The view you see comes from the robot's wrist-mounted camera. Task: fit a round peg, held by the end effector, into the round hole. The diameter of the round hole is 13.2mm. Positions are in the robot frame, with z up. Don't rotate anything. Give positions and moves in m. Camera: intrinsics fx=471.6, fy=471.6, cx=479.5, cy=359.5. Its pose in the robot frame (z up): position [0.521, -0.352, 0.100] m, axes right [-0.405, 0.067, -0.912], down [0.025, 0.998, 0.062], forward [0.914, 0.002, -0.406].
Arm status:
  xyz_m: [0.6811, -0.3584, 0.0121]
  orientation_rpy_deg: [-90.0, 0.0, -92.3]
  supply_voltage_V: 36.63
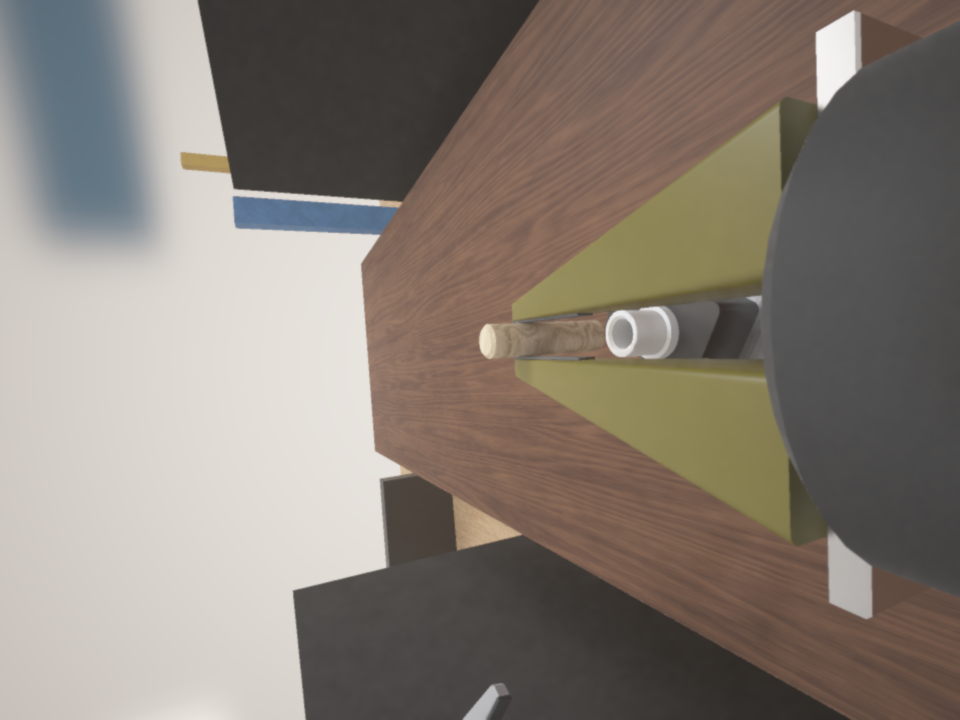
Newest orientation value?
[-90.0, 0.0, -92.3]
